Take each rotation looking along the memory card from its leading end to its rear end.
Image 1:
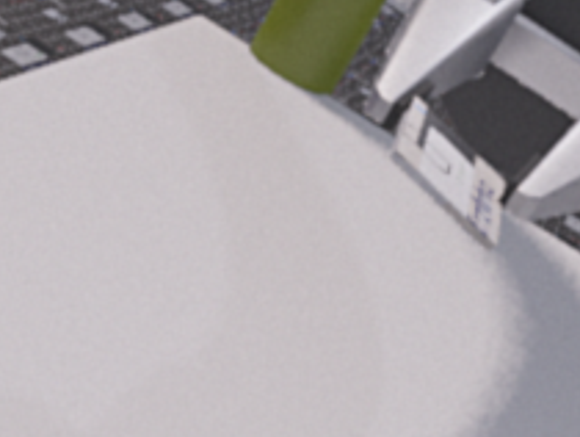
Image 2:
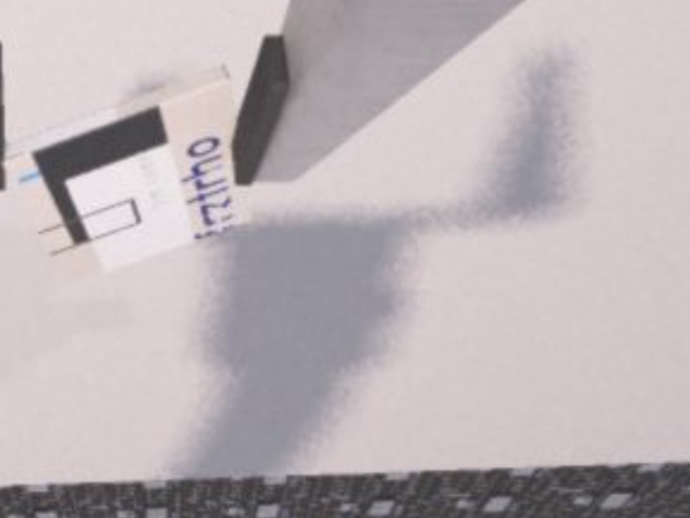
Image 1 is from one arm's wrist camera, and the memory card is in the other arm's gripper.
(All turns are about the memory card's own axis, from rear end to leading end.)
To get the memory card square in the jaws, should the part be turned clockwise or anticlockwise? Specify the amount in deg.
Anticlockwise, 14 degrees
